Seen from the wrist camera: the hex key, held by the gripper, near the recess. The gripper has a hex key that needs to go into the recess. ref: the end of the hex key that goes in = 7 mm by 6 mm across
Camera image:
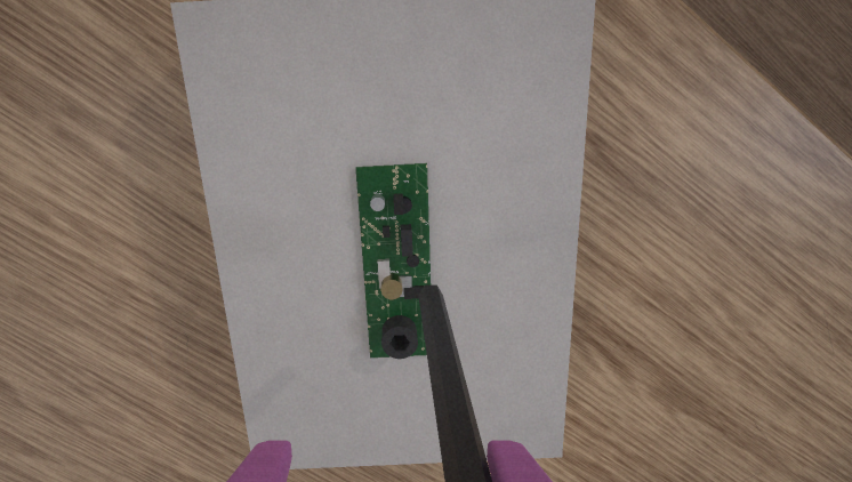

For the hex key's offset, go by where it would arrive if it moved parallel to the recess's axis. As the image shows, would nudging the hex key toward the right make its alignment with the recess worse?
Yes

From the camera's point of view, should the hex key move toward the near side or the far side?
Toward the far side.
